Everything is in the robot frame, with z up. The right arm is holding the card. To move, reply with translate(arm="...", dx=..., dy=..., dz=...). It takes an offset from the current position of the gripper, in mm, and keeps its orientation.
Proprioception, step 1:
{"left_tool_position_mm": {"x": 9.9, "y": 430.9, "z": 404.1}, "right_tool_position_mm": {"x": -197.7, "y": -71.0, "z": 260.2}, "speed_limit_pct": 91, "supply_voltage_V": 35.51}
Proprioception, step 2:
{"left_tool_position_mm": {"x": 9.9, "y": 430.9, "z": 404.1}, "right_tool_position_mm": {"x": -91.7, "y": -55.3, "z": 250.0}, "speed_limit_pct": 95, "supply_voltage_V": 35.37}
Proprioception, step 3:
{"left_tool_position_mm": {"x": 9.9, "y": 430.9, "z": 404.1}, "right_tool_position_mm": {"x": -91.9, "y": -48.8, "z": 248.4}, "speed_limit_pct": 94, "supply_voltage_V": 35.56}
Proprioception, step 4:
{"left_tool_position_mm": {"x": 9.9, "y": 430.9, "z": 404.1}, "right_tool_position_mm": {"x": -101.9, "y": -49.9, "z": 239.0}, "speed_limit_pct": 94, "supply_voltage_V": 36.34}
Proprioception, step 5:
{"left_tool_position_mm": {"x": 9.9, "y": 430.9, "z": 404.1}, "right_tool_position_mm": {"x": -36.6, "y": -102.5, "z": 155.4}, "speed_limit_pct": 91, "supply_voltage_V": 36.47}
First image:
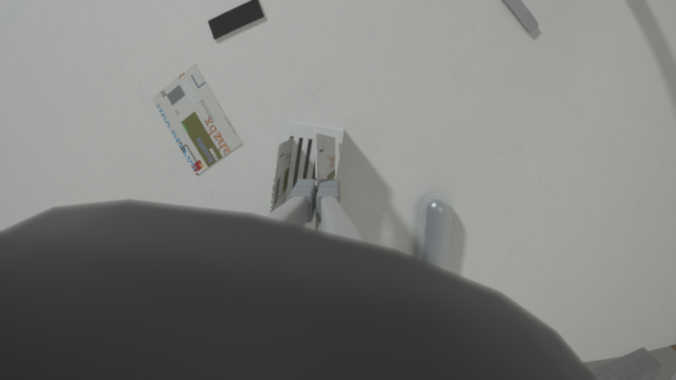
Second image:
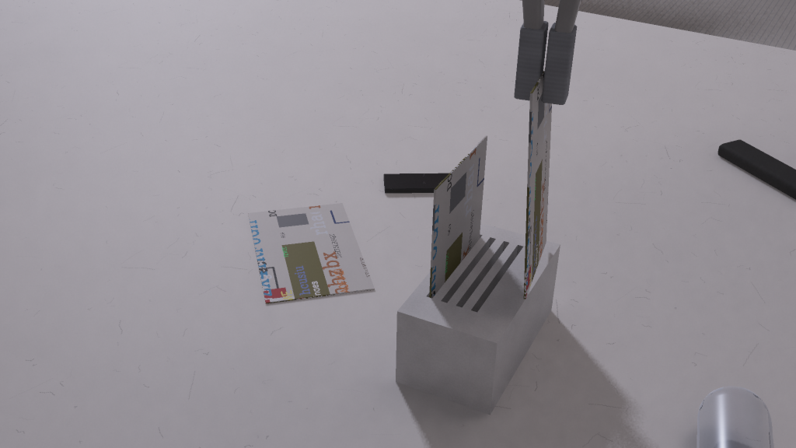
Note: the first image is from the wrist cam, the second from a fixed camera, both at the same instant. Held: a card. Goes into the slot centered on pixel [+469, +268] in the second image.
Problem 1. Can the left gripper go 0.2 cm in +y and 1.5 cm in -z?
translate(arm="left", dx=0.0, dy=2.0, dz=-15.0)
